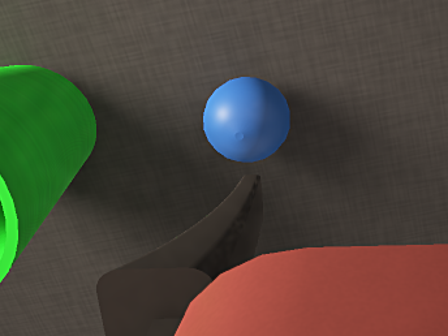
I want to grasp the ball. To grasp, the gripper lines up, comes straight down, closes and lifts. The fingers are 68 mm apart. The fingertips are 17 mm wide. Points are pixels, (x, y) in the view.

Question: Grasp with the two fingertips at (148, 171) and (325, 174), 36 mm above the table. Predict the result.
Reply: The fingers miss it, and close on air.
